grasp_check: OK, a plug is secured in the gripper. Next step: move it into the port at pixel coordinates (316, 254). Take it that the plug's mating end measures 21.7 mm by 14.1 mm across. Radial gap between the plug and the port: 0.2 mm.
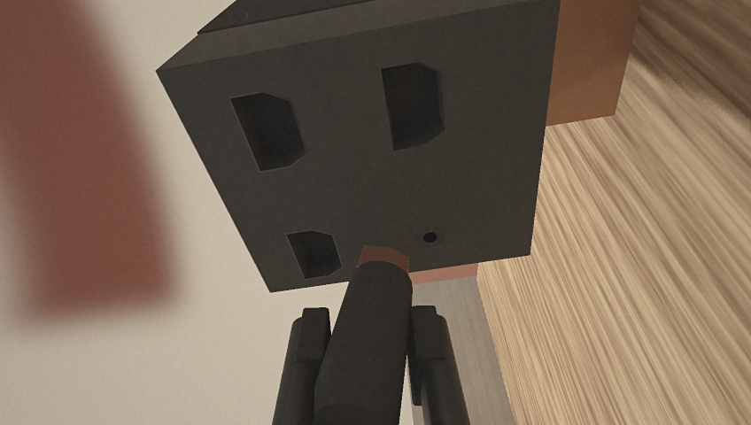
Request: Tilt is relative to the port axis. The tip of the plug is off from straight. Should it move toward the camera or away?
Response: toward
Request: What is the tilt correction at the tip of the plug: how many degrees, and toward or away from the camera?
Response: 8° toward the camera
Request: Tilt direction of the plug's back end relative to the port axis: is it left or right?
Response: Left
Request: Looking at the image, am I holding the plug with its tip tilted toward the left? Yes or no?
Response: No
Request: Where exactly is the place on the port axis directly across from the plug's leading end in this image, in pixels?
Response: (313,283)
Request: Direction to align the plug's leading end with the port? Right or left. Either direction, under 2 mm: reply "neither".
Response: Left
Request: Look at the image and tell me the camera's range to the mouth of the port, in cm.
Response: 13.6 cm
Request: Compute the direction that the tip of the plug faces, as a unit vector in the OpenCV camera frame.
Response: [0.16, -0.50, 0.85]
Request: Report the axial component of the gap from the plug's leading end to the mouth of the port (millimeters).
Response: 13 mm
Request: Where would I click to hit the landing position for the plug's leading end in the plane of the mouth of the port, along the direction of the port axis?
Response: (383,246)
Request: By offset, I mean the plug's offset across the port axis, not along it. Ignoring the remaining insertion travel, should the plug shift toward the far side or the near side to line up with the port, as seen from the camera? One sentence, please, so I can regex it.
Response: It should shift toward the far side.
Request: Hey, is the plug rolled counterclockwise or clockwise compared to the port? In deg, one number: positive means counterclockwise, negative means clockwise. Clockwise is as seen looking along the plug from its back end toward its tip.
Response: -9
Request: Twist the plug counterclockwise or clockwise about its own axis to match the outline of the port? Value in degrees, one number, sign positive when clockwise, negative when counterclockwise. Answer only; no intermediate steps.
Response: -9
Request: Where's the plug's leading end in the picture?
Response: (386,274)
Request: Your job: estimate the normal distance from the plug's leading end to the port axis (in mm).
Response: 23 mm
